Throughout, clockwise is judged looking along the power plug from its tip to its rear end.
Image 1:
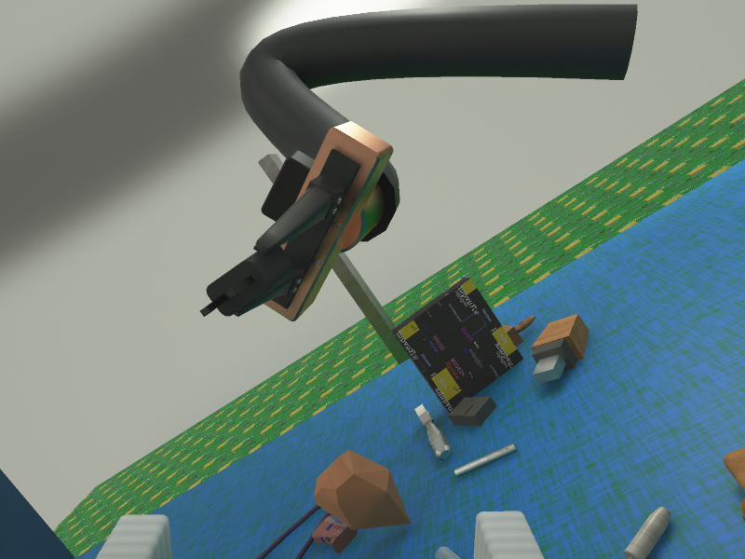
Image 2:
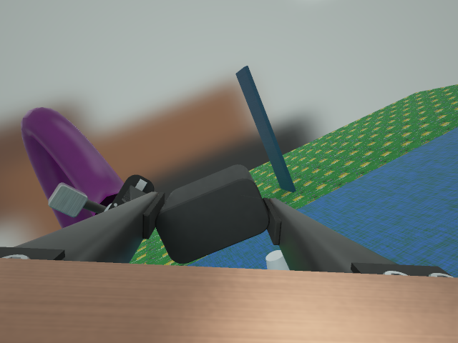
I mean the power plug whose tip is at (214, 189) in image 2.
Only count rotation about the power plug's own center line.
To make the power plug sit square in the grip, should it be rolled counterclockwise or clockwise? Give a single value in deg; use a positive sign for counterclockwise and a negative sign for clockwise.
26
